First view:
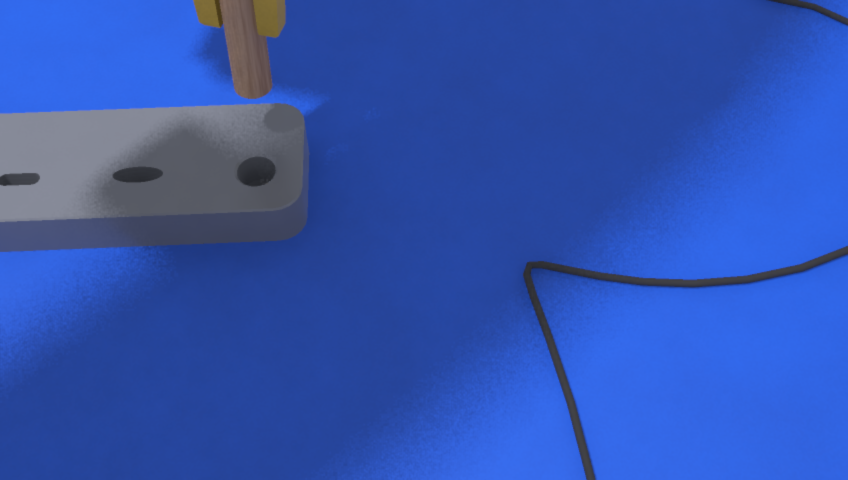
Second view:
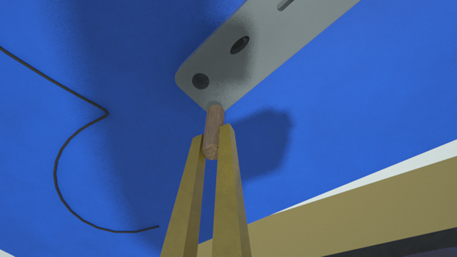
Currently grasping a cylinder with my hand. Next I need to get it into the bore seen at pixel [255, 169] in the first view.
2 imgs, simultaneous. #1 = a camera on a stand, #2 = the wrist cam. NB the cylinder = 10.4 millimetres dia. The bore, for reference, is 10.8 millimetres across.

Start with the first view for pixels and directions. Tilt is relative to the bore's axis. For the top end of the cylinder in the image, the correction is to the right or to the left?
left
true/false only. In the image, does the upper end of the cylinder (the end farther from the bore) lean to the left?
false
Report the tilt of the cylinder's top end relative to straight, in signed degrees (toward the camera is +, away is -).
-3°
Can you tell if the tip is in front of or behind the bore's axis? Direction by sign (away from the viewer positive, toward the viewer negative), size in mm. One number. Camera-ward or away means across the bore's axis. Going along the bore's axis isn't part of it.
15.4
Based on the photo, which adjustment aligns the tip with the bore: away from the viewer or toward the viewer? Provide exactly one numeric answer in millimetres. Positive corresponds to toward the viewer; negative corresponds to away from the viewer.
15.4
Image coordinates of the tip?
x=253, y=88
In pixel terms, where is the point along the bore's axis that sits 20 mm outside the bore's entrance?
x=244, y=120
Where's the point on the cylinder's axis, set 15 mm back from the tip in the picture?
x=247, y=45
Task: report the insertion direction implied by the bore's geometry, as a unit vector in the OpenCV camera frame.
[0.01, 0.58, 0.81]
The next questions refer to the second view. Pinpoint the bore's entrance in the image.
x=200, y=81
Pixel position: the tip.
x=215, y=111
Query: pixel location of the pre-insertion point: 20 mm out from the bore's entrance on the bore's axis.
x=196, y=95
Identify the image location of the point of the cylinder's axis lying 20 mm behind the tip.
x=214, y=132
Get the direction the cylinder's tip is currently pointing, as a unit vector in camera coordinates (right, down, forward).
[0.00, -0.60, 0.80]
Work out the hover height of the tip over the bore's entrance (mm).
15.5
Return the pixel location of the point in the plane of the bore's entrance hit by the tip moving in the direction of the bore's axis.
x=217, y=99
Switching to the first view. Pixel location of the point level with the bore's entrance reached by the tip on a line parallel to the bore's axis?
x=261, y=127
